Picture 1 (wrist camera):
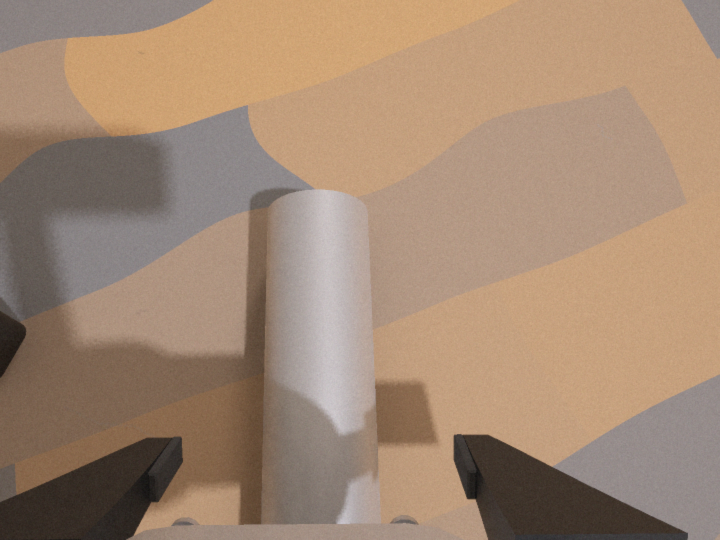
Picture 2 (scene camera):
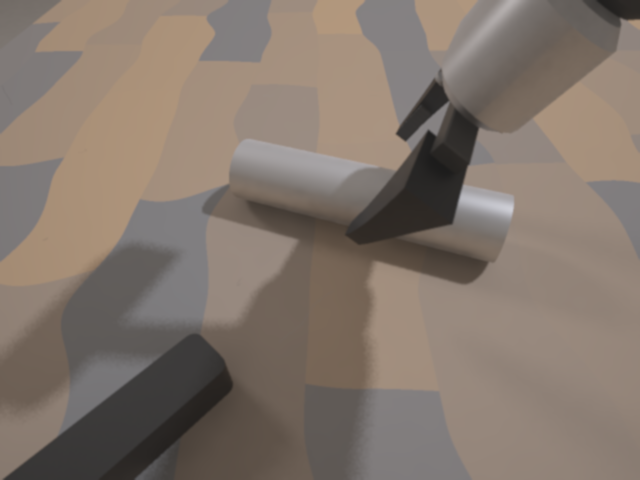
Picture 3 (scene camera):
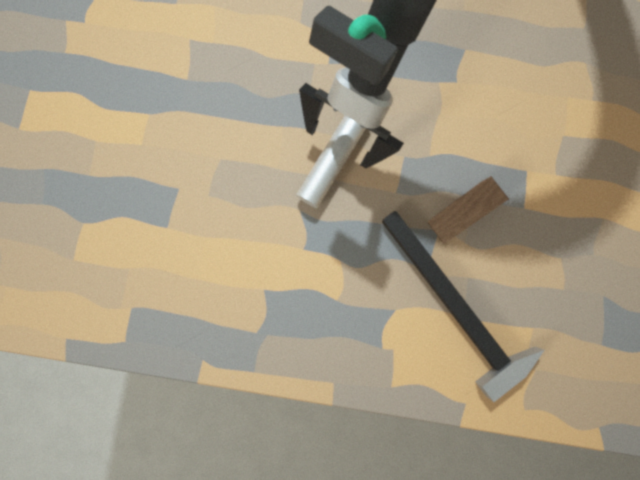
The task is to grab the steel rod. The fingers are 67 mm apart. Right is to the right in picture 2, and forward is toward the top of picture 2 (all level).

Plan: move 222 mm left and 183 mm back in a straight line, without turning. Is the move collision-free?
No.
